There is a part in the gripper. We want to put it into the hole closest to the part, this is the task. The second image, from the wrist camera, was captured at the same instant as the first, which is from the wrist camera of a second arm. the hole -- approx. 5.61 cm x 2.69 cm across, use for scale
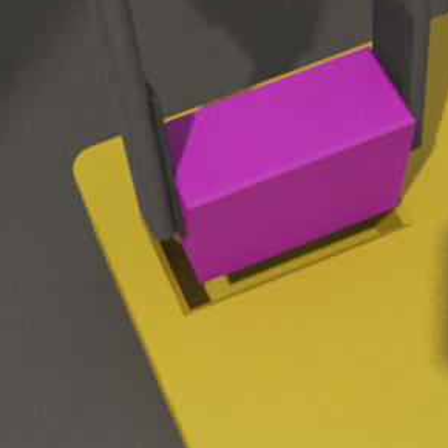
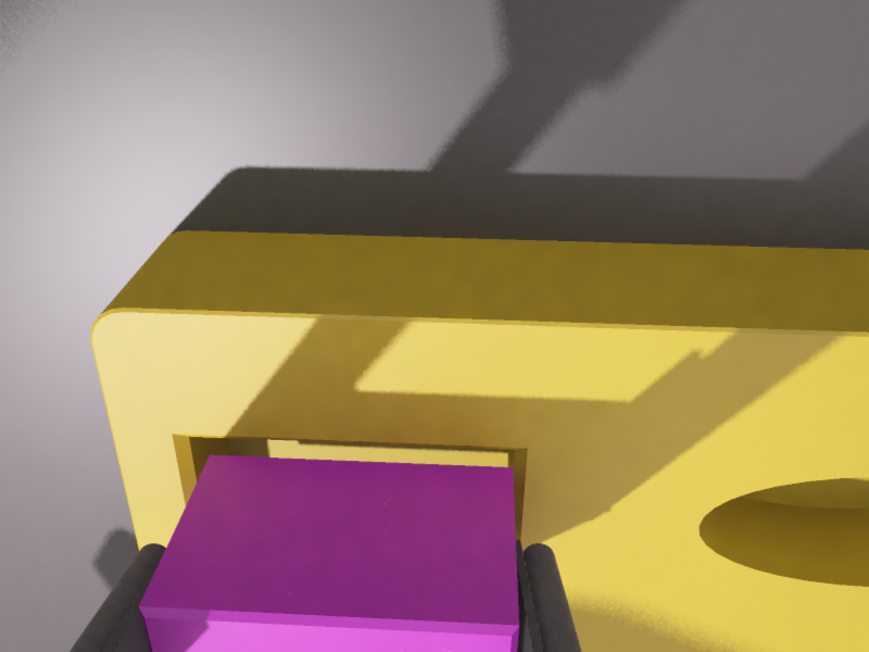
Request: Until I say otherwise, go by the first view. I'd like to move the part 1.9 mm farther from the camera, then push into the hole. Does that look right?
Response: No. That move goes the wrong way. Move the part 1.9 mm closer to the camera. Then push it straight in.

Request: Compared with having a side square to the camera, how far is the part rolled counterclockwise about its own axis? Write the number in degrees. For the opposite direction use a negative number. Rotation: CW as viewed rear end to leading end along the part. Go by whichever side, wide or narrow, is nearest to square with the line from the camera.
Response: 25
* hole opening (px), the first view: [275, 218]
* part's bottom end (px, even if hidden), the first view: [281, 210]
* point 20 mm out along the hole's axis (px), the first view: [275, 170]
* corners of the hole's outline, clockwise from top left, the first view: [148, 216], [355, 136], [404, 219], [189, 306]
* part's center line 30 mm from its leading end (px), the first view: [281, 135]
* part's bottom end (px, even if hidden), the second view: [363, 507]
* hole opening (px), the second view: [351, 510]
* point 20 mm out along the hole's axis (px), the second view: [333, 598]
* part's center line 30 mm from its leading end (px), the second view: [335, 649]
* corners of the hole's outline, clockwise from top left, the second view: [185, 443], [515, 457], [507, 573], [205, 558]
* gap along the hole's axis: 0.2 mm
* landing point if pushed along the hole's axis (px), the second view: [363, 506]
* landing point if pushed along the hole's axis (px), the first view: [281, 211]
